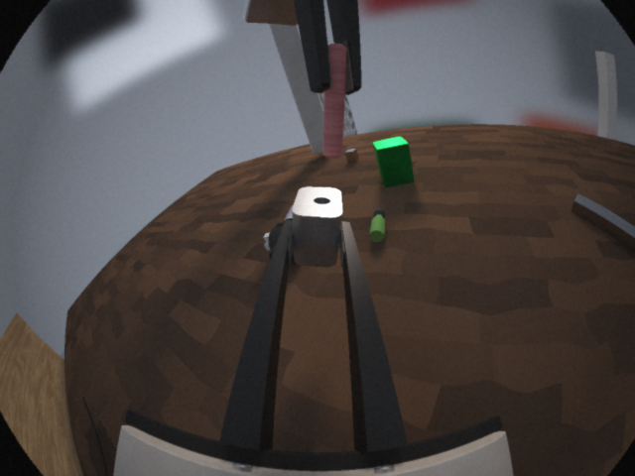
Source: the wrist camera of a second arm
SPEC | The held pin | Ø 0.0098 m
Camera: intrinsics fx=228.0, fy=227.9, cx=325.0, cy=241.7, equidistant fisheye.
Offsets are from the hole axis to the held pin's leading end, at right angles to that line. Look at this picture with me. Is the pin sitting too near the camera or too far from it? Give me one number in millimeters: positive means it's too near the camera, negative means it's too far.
+2.5 mm
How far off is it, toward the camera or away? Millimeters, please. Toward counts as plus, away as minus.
+2.5 mm
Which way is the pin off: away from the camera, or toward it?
toward
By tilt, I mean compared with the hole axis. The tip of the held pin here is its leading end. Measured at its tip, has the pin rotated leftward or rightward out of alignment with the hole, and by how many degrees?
Rightward, 2°
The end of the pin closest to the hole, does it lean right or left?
It leans right.
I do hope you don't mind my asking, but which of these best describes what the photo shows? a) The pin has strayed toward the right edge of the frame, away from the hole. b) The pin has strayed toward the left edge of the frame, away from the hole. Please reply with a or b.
a
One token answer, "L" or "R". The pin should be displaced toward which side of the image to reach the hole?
L
